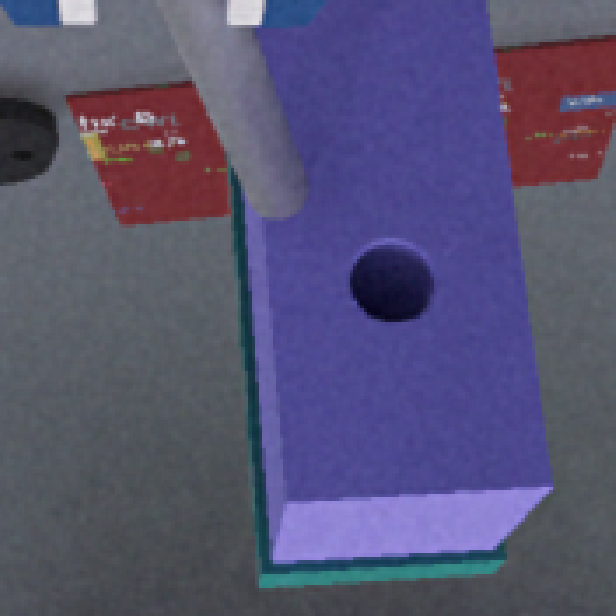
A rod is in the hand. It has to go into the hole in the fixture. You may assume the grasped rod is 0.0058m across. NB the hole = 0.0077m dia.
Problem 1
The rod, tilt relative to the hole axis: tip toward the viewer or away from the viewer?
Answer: away
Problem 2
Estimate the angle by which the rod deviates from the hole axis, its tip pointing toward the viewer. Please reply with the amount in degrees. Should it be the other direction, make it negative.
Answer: -3
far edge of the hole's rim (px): (400, 243)
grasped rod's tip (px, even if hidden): (279, 192)
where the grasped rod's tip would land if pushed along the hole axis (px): (279, 195)
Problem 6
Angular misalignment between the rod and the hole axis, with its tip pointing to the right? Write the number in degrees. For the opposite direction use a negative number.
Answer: 11
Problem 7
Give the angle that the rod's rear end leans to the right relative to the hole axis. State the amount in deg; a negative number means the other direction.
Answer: -11
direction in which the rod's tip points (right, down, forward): [0.21, 0.30, 0.93]
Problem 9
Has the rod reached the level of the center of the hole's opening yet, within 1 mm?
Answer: yes
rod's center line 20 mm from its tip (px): (243, 103)
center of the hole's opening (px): (392, 281)
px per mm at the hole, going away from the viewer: 10.2
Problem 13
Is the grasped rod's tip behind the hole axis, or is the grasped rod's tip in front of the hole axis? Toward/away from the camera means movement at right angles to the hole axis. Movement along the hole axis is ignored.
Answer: behind
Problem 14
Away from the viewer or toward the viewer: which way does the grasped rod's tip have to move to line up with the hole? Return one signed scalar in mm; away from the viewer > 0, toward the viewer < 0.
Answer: -6.1
